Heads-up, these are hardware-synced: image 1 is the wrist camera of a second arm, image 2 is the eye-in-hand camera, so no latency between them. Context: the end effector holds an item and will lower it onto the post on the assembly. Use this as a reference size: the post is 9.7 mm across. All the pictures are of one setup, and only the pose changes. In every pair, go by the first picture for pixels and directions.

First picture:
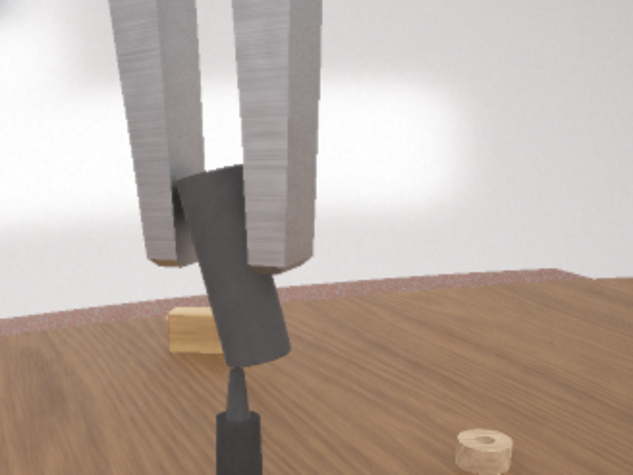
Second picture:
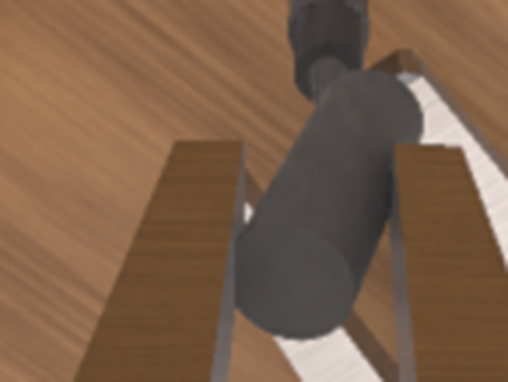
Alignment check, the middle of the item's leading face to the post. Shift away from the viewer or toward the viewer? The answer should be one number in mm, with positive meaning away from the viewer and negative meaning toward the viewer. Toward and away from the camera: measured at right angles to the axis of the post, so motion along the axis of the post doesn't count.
2.6
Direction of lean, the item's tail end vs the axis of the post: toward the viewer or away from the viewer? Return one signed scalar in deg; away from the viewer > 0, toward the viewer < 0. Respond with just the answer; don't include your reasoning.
6
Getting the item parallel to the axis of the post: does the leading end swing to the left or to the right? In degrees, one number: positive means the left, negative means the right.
13
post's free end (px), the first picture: (236, 370)

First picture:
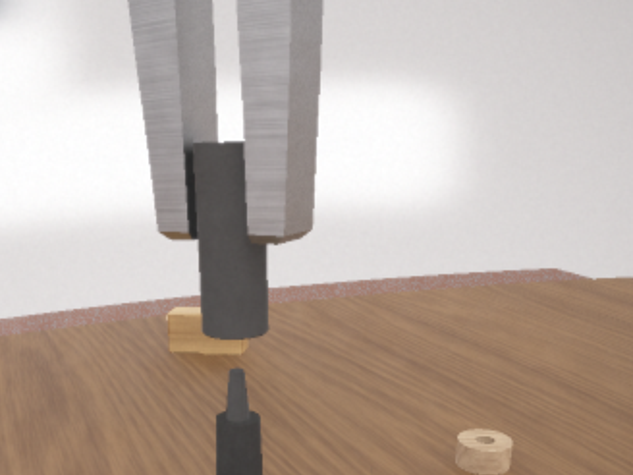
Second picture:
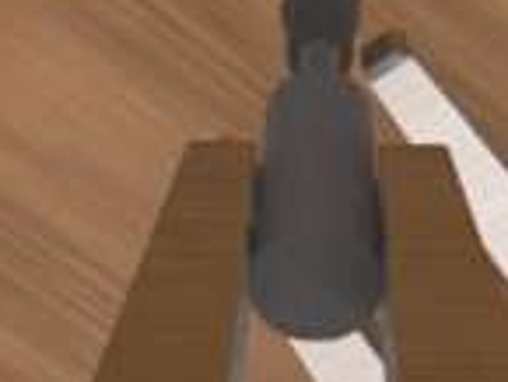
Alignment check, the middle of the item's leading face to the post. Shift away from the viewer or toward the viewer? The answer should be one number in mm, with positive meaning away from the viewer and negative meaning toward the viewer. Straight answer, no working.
0.0
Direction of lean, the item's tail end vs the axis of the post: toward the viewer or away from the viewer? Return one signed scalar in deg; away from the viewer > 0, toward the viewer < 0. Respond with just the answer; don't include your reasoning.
0
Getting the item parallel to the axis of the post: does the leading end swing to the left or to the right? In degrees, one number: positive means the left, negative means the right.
0
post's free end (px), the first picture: (236, 370)

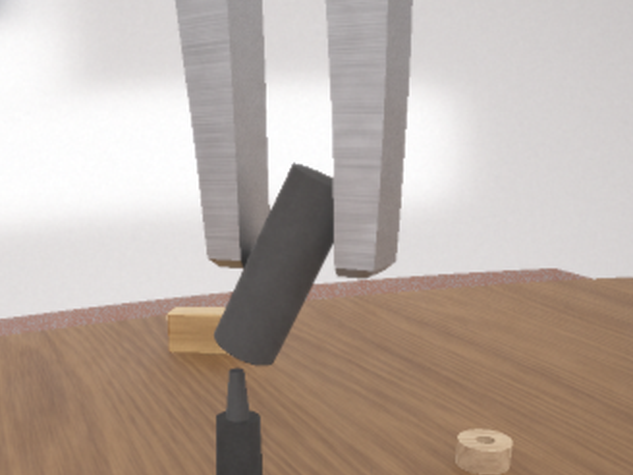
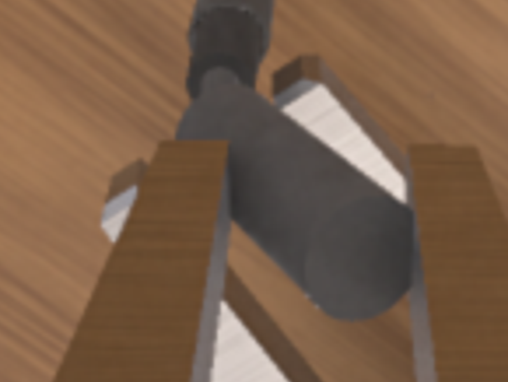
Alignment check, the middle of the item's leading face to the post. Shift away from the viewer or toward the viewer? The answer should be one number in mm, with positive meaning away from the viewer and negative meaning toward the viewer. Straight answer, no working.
0.7
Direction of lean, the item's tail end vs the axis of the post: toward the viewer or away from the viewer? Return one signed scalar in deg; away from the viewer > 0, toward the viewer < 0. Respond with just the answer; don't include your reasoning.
-9
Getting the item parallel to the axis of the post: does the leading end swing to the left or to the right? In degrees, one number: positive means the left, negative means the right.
-25
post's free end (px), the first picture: (236, 370)

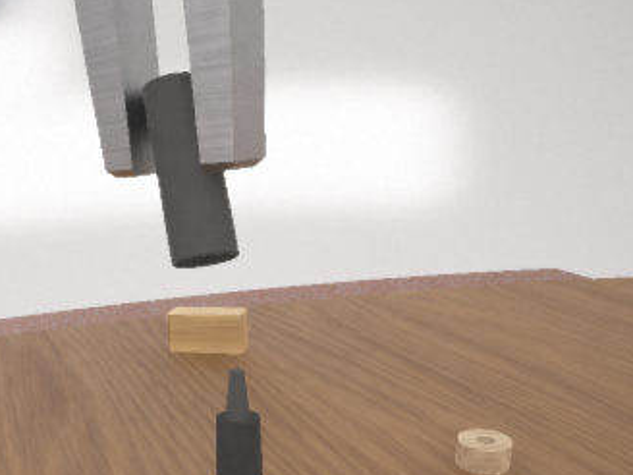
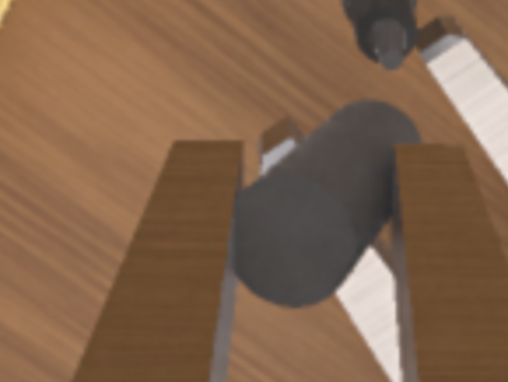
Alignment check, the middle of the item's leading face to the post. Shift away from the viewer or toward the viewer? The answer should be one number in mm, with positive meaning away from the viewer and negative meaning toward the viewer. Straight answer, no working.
0.3
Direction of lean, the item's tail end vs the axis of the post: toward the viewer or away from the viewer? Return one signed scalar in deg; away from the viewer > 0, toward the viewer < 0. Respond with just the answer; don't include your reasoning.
19
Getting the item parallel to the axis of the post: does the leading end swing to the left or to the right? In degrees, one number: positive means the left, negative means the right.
7
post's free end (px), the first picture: (236, 370)
